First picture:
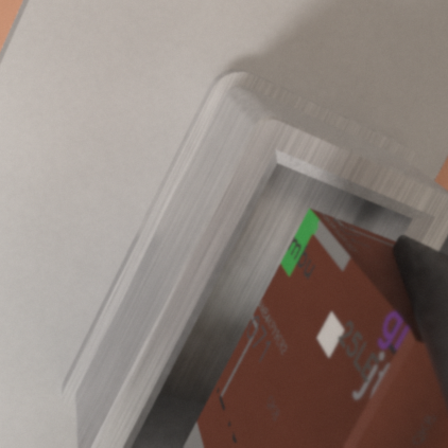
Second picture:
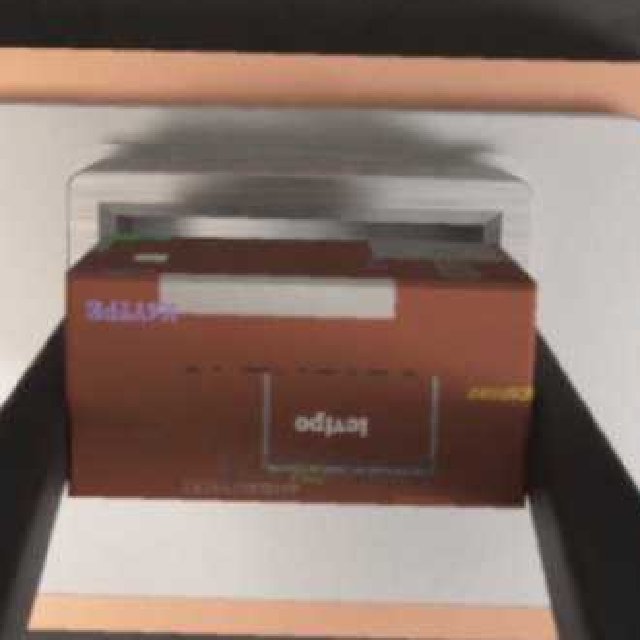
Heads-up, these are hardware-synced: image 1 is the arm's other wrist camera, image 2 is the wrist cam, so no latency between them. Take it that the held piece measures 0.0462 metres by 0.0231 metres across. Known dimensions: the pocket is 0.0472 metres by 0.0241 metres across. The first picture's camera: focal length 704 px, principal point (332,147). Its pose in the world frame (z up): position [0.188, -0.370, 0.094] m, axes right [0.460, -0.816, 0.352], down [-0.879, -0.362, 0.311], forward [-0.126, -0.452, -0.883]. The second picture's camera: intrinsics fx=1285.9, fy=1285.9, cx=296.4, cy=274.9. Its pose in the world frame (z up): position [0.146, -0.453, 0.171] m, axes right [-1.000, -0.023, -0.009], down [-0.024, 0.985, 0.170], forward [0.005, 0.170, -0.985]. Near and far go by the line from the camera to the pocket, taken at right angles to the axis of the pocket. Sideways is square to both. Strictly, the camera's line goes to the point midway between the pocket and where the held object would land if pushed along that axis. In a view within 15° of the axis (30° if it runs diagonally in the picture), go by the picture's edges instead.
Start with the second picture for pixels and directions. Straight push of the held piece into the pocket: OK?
Yes. It's lined up and straight, so push it straight in.
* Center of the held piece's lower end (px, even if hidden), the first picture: (300,385)
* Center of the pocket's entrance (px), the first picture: (278,338)
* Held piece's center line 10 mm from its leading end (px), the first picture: (326,436)
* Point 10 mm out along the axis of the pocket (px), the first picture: (300,379)
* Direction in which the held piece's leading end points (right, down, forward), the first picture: [-0.35, -0.31, 0.88]
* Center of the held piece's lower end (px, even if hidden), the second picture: (300,333)
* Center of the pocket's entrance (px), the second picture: (297,315)
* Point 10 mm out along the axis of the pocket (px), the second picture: (297,331)
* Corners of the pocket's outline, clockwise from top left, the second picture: (113,217), (486,226), (477,410), (114,401)
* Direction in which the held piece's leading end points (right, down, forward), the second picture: [0.01, -0.17, 0.99]
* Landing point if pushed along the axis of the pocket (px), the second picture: (300,315)
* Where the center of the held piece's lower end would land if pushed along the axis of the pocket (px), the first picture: (277,340)
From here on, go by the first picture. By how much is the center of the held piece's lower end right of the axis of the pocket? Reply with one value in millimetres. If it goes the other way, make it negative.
-0.3
